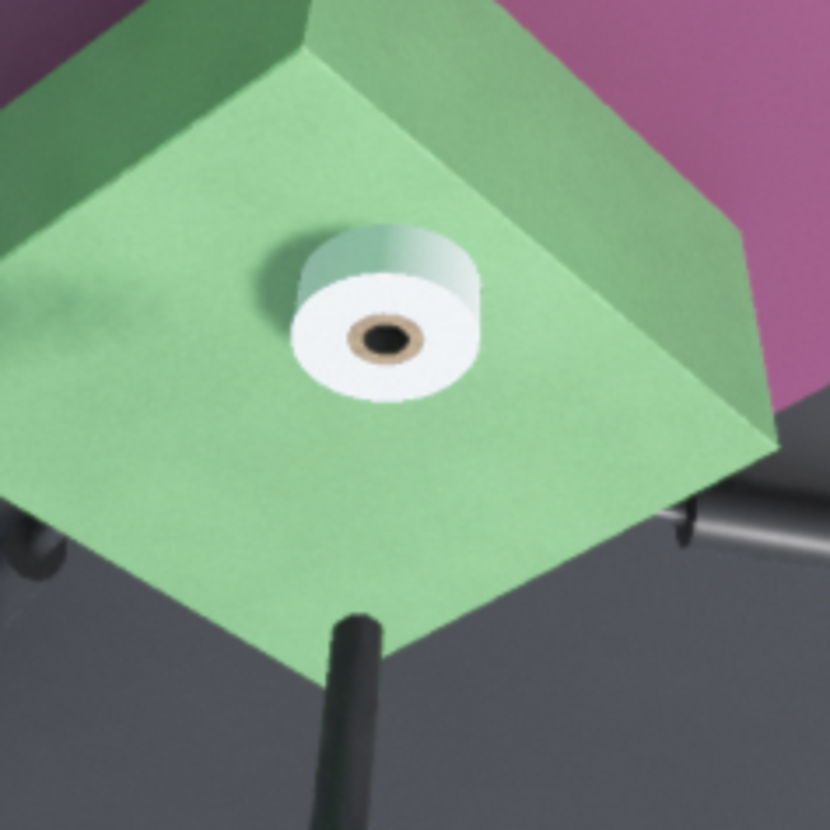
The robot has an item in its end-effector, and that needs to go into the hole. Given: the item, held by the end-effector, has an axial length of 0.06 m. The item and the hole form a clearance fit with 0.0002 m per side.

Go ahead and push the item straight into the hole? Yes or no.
Yes. It's lined up and straight, so slide it straight in.
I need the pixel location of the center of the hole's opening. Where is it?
[385, 339]
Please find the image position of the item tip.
[358, 623]
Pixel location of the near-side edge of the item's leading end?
[359, 612]
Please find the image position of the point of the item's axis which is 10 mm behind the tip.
[344, 767]
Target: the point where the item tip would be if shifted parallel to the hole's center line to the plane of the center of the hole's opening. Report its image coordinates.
[385, 340]
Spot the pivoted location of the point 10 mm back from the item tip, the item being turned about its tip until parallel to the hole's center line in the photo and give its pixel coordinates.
[344, 767]
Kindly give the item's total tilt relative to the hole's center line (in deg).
0 degrees
